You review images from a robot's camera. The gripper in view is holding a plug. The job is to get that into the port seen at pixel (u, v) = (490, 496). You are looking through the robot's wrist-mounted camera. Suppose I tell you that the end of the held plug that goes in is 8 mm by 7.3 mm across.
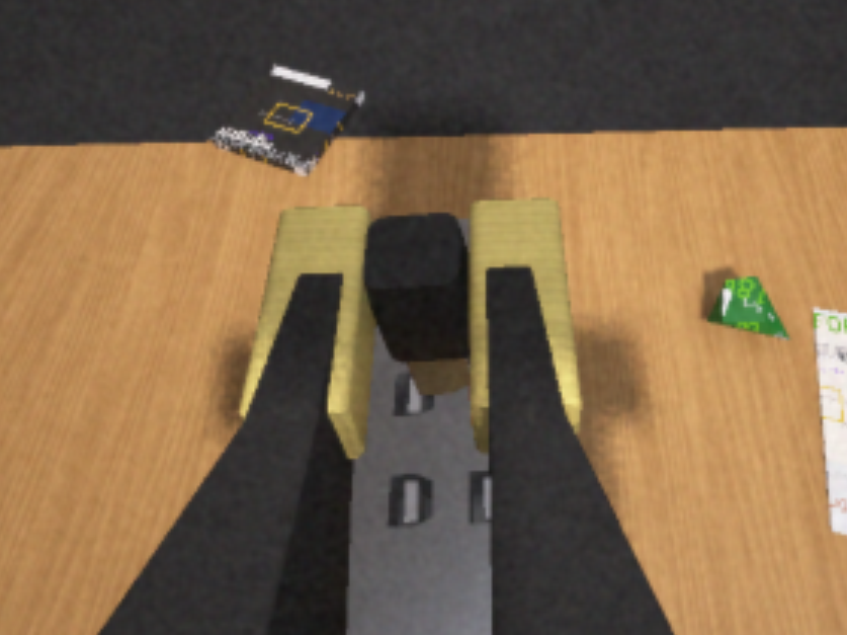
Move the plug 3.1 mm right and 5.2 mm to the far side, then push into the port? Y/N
No. That move goes the wrong way. Swing the plug's top 2 degrees right, pivoting on its leading end. Move the plug 3.1 mm right and 5.2 mm to the near side. Then push it straight in.
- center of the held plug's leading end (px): [446, 366]
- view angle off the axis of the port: 17 degrees
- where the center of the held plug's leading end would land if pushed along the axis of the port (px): [467, 469]
